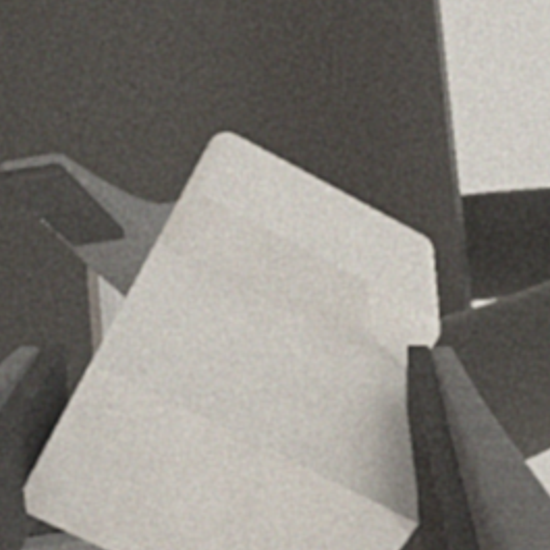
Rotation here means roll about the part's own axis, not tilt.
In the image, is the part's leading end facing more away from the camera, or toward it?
Away
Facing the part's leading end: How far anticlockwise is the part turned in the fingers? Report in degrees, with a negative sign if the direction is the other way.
28.7
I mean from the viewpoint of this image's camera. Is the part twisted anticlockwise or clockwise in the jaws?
Clockwise
